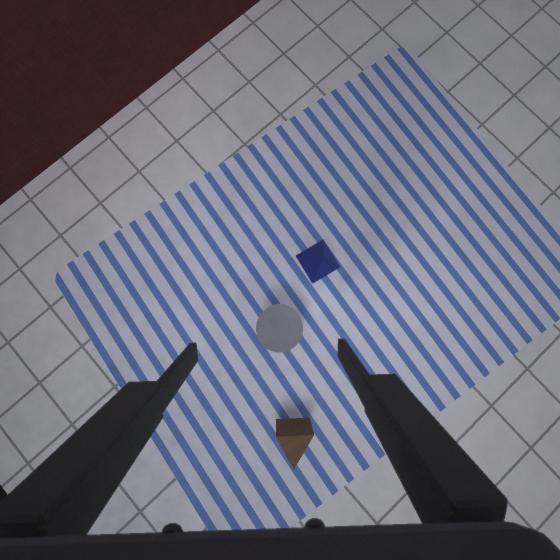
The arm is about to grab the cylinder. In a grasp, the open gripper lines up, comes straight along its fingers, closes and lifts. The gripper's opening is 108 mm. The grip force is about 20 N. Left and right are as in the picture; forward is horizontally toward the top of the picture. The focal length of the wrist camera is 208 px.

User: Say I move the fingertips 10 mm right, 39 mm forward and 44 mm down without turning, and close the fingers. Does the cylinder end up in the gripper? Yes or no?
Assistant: No
